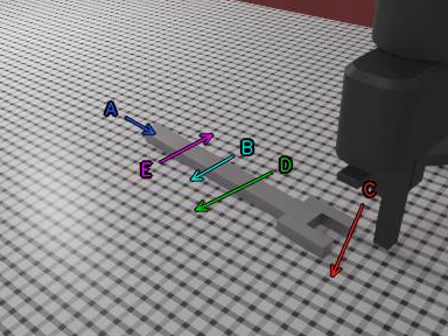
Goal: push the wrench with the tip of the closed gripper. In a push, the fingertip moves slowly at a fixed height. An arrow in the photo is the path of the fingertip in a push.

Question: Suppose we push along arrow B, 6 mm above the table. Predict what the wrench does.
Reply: It slides, and turns counterclockwise by about 20° (seen from above).
